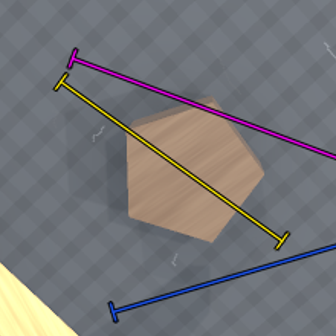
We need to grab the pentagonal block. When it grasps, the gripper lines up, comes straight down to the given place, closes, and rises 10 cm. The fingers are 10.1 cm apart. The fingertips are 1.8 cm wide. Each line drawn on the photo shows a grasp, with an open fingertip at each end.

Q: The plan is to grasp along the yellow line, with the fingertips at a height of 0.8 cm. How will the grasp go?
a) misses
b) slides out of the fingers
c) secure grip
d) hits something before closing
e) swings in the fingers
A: c
